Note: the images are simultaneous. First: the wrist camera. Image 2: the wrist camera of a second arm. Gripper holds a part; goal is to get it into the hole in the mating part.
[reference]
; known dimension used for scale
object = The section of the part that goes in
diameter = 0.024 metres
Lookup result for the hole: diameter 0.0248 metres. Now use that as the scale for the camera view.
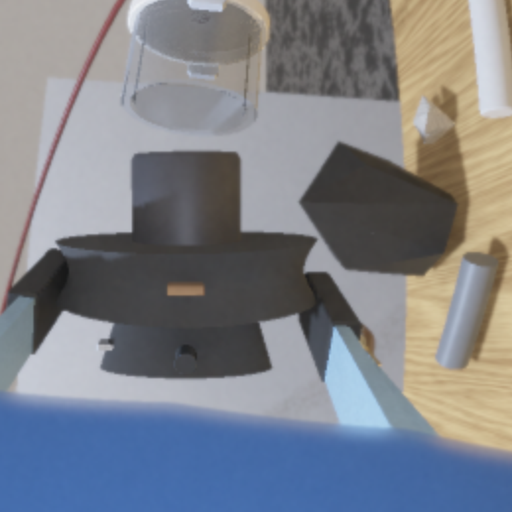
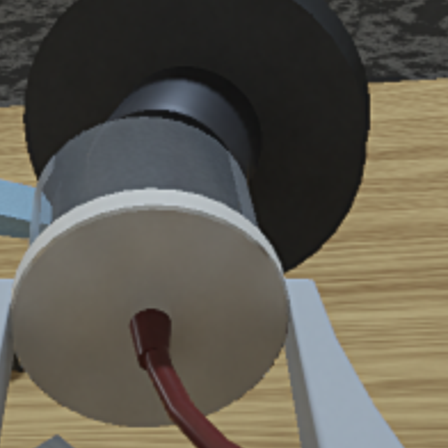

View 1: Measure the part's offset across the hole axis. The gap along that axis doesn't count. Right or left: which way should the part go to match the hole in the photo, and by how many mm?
Left, 0.7 mm
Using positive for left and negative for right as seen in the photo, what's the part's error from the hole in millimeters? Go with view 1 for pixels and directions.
-0.7 mm
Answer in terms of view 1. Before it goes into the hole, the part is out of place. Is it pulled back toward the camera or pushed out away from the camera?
Pushed out
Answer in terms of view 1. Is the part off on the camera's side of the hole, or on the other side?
the other side
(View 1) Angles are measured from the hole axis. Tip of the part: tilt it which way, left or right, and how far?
8° to the right
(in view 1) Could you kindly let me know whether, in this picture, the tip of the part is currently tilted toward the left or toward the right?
The tip is tilted toward the left.
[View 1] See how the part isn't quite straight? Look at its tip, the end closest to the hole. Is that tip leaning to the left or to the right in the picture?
Left
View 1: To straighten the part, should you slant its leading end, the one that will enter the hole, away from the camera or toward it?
away
